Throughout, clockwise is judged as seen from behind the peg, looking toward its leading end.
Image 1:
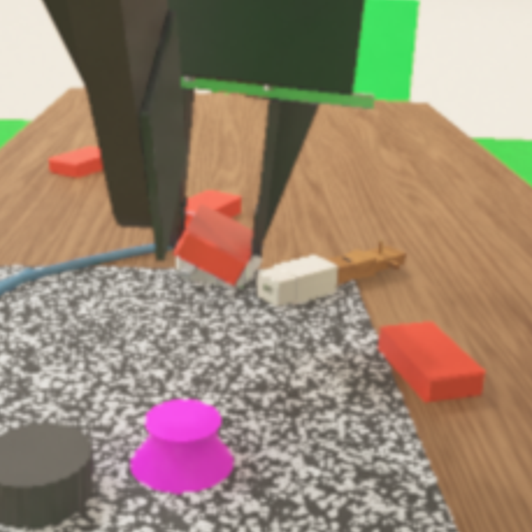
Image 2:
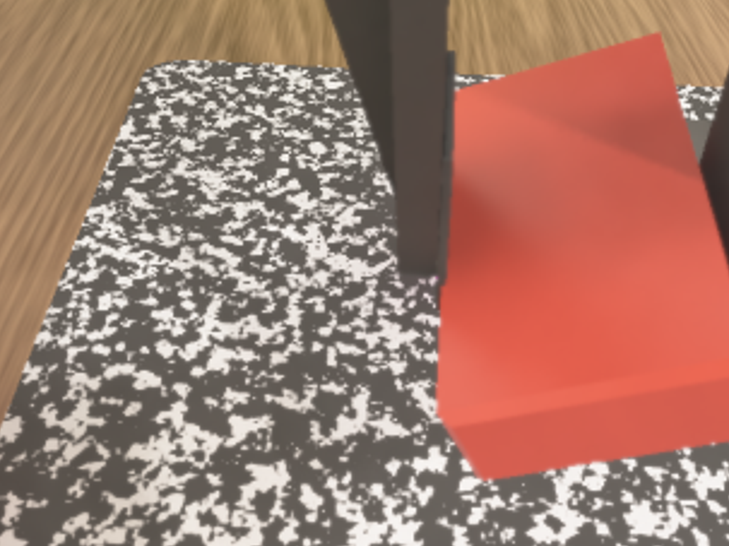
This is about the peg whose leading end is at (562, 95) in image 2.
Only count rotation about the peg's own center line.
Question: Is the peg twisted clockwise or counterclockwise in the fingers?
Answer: Counterclockwise
